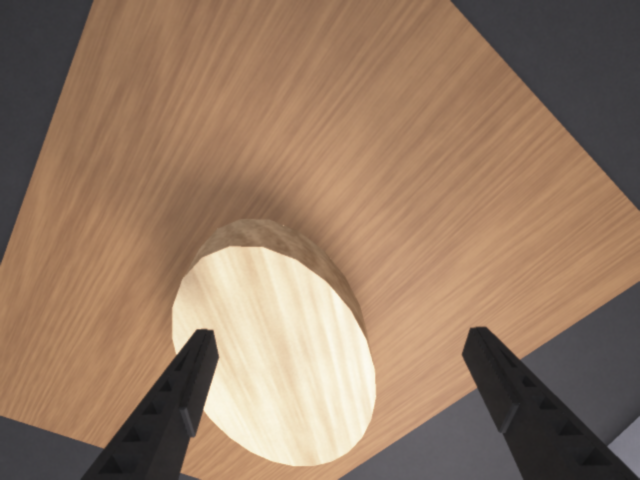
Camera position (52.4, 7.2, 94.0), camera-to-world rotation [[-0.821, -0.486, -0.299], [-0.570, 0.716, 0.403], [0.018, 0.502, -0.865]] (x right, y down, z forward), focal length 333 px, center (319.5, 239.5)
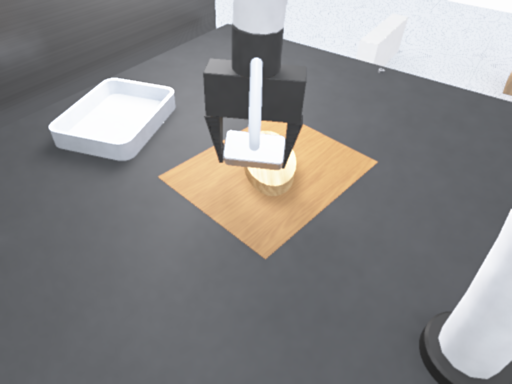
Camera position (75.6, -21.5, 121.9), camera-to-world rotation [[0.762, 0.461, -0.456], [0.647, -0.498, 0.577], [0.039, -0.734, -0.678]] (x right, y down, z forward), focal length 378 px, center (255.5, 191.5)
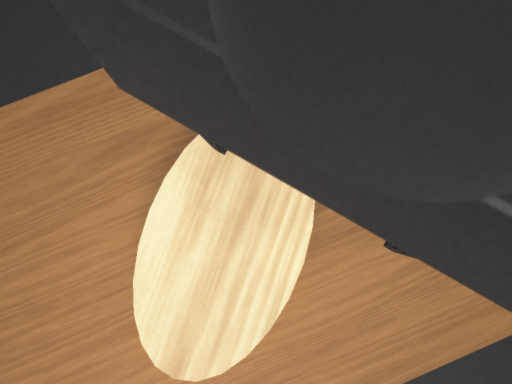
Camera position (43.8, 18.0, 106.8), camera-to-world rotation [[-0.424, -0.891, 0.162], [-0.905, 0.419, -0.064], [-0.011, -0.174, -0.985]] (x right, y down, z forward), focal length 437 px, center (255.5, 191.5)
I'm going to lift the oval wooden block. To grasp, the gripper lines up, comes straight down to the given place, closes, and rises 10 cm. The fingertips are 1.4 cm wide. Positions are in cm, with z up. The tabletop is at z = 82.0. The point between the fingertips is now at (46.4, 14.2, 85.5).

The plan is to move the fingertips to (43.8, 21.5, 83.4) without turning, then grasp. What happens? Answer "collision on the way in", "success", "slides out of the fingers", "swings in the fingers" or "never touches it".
success

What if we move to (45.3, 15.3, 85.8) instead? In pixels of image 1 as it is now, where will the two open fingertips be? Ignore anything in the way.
(228, 379) and (466, 376)

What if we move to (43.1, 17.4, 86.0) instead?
(252, 429) and (466, 426)
